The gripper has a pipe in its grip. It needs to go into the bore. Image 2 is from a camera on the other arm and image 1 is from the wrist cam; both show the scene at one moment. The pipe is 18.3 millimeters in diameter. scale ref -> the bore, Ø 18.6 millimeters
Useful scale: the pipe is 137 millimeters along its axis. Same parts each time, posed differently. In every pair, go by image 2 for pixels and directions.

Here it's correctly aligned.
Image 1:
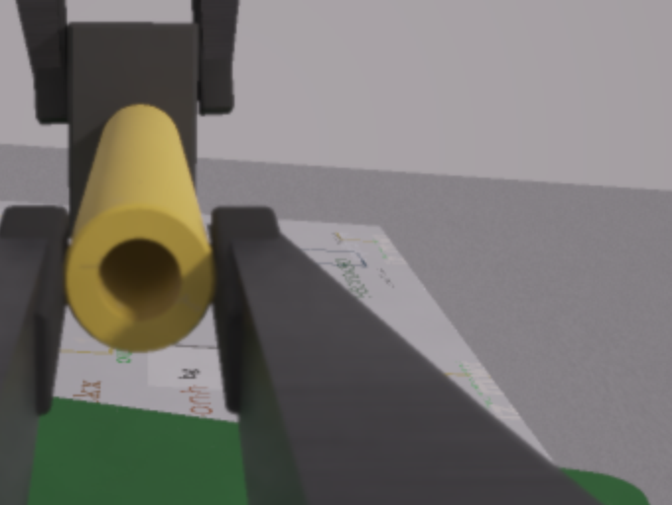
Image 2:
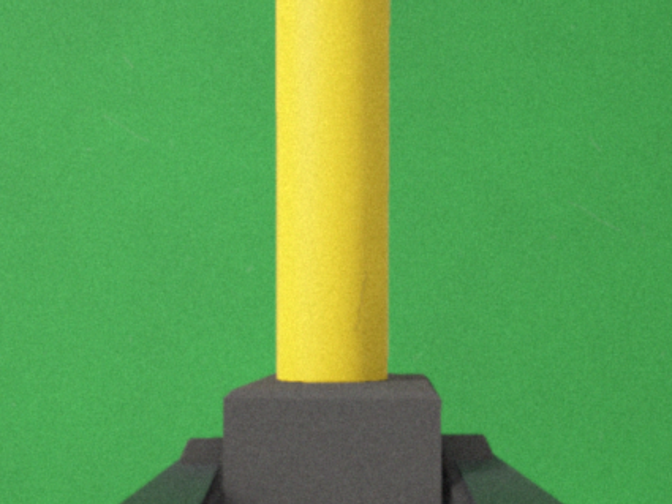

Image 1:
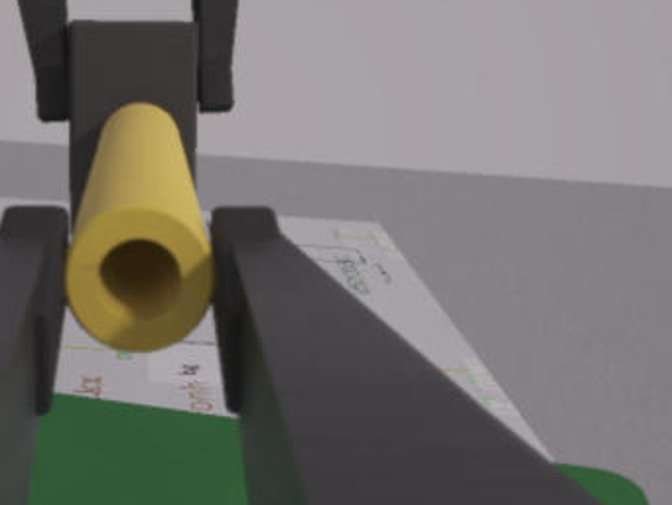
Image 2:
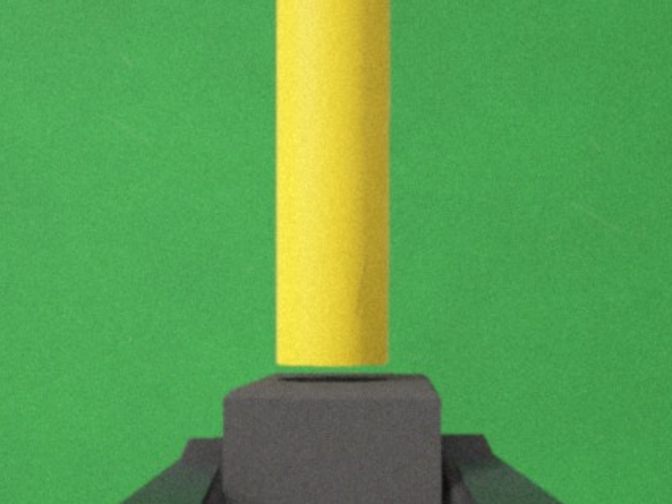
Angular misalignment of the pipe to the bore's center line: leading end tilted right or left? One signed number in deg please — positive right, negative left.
0
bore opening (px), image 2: (332,379)
